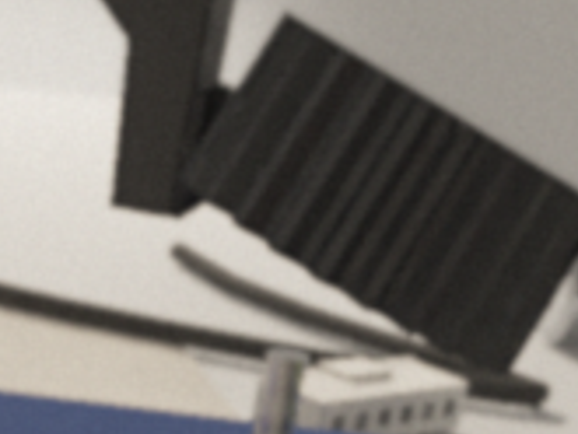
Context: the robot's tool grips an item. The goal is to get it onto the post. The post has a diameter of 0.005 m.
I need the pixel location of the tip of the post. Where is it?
(288, 353)
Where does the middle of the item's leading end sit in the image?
(346, 272)
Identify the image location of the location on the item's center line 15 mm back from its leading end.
(409, 168)
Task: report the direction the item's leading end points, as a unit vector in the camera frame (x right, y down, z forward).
[-0.52, 0.85, -0.13]
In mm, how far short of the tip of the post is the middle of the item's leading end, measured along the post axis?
11.4 mm
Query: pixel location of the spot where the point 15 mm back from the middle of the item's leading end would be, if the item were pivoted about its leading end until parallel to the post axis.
(369, 154)
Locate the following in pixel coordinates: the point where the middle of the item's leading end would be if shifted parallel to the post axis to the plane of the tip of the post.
(329, 362)
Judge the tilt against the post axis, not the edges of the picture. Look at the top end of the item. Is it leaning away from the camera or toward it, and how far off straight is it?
Away from the camera, 4 degrees
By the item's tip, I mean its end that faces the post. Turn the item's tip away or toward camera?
away
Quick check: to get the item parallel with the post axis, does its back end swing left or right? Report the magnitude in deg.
21° left
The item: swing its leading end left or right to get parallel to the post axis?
Right
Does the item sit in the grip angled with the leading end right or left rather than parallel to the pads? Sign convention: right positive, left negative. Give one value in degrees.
-21
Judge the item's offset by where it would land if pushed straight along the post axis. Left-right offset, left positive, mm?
-5.1 mm
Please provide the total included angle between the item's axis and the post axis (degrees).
21
